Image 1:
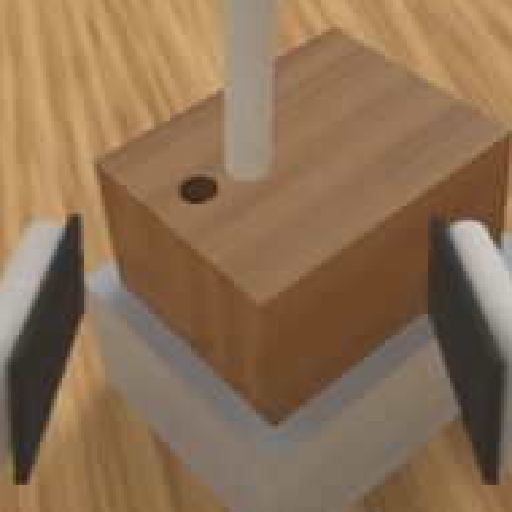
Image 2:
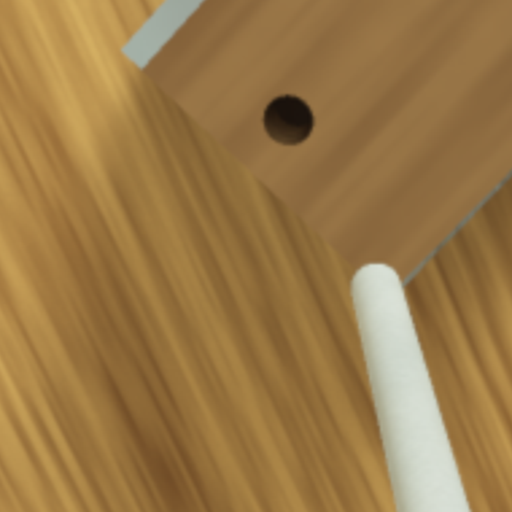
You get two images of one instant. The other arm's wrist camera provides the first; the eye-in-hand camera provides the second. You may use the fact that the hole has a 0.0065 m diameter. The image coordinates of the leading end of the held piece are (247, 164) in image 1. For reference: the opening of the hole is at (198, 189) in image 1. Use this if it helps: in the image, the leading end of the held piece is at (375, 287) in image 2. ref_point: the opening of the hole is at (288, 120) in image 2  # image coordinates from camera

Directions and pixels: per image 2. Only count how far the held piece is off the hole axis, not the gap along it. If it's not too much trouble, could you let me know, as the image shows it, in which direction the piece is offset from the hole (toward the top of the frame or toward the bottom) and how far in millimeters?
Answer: Toward the bottom of the frame, 17 mm

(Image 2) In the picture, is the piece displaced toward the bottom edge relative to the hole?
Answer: Yes

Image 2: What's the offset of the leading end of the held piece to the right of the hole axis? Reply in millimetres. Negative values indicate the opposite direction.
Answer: 11

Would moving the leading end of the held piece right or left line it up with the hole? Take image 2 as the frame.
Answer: Left

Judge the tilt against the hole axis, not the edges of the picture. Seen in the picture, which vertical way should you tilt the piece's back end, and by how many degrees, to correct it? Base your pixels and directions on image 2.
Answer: Up, 4°

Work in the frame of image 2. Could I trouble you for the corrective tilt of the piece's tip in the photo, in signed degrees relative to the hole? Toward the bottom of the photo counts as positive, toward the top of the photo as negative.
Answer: +4°
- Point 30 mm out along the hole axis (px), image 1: (176, 36)
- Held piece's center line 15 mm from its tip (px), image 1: (248, 81)
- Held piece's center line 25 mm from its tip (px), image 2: (393, 355)
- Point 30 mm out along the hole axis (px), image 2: (270, 155)
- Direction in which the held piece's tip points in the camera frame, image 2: [-0.15, -0.38, 0.91]
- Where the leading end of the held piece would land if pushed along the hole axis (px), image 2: (378, 252)
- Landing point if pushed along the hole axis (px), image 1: (258, 272)
